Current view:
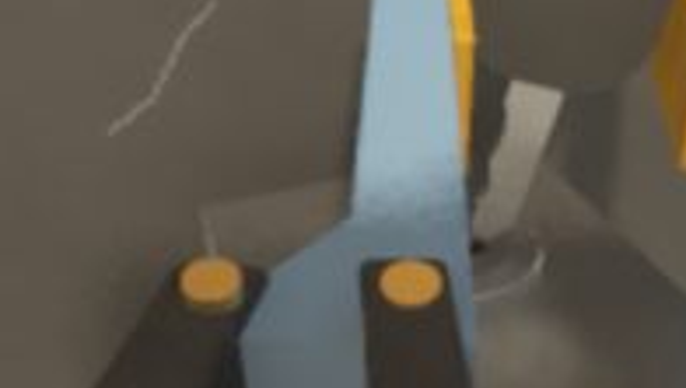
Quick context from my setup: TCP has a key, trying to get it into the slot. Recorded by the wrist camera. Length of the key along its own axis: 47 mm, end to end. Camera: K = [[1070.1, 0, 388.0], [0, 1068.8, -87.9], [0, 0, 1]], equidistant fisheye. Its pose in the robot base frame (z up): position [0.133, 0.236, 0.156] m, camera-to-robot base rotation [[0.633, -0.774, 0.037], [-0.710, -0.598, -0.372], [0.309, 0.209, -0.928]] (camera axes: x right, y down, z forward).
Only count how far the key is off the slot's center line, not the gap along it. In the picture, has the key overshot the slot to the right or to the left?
It has overshot to the right.
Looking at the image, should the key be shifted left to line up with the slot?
Yes
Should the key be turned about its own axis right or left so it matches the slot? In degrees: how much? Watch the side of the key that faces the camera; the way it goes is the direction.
Hard to tell from this view: probably between 14° right and 45° right. A closer look or another angle would help.
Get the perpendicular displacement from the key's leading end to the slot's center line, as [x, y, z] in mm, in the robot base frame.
[-2.1, 2.0, -0.6]
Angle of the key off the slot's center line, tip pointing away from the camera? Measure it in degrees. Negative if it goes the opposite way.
+1
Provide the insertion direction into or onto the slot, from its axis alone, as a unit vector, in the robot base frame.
[-0.69, -0.73, 0.00]
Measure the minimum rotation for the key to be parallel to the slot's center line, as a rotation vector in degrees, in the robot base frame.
[-6, 6, 19]
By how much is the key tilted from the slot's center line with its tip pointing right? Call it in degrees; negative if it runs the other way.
-20
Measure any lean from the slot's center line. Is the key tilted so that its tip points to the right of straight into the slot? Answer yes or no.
no
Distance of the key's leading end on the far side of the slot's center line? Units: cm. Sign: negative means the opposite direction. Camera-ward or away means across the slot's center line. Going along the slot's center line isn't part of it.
+0.04
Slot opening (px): (460, 252)
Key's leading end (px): (481, 232)
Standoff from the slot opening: 0.26 cm
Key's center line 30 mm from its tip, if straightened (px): (469, 20)
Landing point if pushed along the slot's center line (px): (481, 249)
